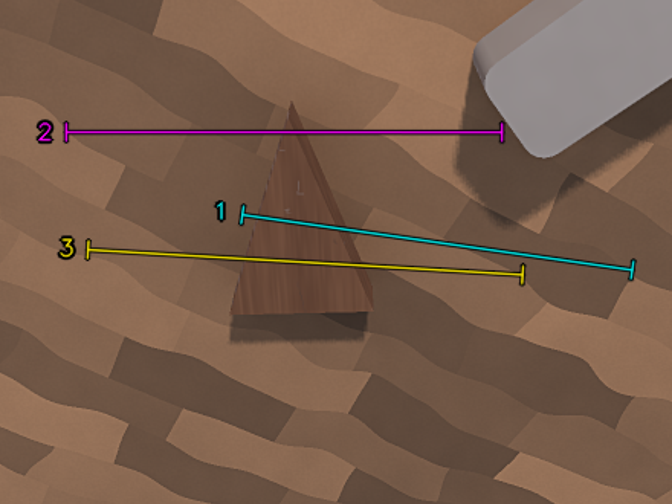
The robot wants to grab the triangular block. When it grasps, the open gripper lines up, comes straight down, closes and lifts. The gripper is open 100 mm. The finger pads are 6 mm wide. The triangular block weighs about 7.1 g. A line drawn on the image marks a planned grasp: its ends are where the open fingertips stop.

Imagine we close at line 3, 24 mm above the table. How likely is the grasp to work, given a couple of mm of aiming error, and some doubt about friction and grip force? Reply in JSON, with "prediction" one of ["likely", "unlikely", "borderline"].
{"prediction": "unlikely"}
